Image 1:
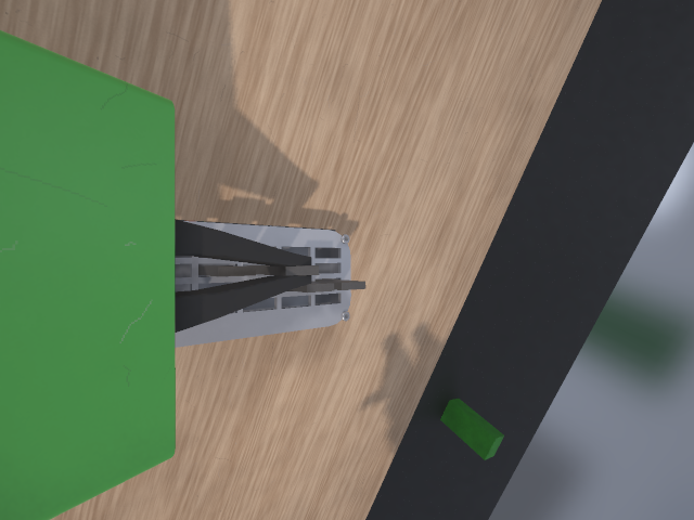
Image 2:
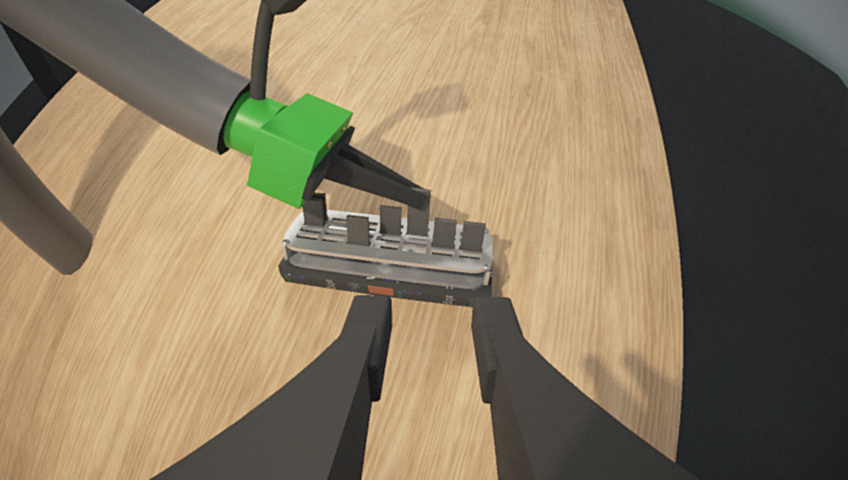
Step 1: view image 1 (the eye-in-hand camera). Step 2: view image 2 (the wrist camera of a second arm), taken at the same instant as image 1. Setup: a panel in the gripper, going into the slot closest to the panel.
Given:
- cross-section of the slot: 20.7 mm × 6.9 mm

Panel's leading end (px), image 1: (262, 269)
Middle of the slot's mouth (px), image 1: (260, 269)
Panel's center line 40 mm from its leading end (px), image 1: (298, 270)
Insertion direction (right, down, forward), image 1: [-0.62, 0.00, 0.78]
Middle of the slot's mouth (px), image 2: (417, 235)
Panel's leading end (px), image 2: (417, 233)
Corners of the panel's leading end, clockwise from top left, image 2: (407, 230), (428, 233), (427, 236), (406, 233)
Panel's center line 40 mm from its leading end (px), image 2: (419, 193)
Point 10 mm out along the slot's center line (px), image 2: (417, 226)
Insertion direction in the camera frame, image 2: [-0.05, 0.80, 0.59]
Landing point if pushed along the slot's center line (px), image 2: (417, 235)
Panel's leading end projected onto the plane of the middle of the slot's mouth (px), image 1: (260, 269)
